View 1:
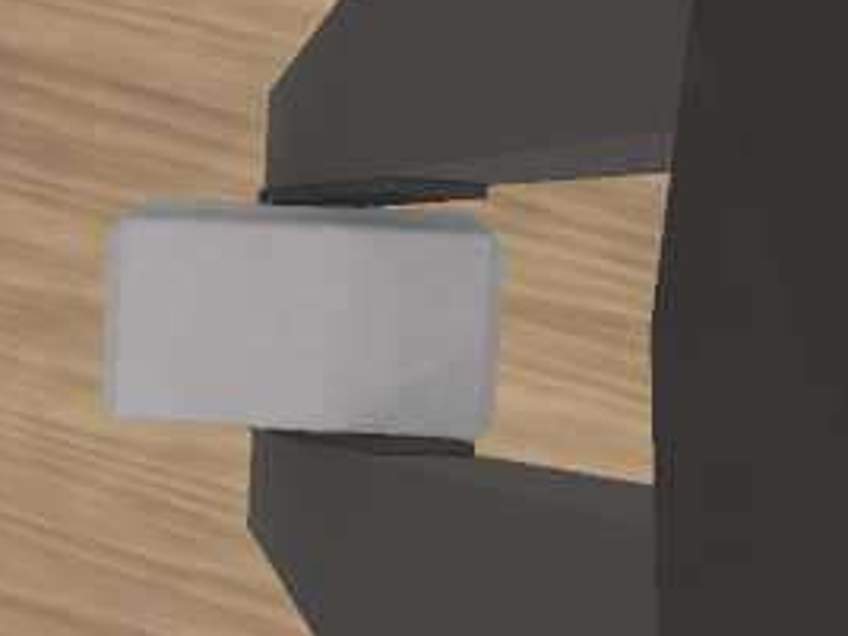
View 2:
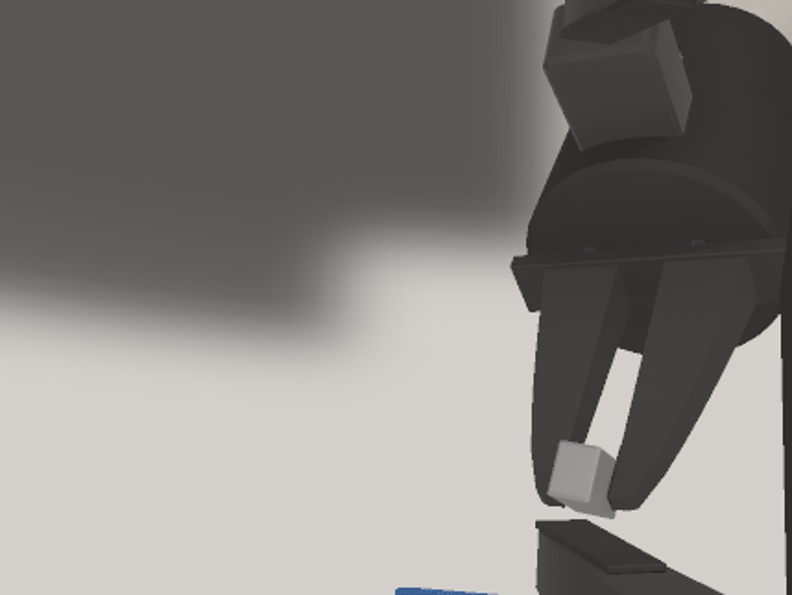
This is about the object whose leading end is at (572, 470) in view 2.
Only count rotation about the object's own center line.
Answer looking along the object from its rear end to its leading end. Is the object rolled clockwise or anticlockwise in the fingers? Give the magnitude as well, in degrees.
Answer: anticlockwise, 8°
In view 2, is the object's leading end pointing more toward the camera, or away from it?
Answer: toward
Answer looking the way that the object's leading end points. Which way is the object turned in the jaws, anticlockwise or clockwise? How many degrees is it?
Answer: anticlockwise, 8°
